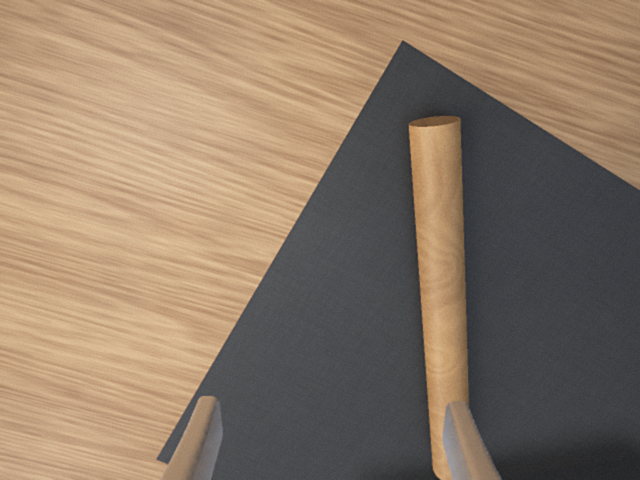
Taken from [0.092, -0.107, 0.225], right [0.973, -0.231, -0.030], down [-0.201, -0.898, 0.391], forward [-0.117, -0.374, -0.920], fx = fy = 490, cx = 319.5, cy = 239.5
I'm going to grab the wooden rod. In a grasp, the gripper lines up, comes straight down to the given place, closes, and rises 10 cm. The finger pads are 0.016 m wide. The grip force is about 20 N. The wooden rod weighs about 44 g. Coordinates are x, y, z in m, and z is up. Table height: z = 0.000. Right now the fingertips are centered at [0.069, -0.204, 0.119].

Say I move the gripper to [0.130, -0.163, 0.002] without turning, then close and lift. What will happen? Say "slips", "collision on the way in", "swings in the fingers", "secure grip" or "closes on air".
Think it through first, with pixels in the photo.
Open fingertips: [376, 141] and [514, 142]
Their height above the table: 0.002 m
Way in: clear.
The fingers overlap it by 0.019 m from their tips.
Width at the pads: 0.022 m
Once gripped, the pads press on it about 5° from head-on.
Weight: about 44 g
Center of mass: [444, 321], 0.090 m horizontally from the middle of where it's gripped
The pads can hold that.
Answer: secure grip
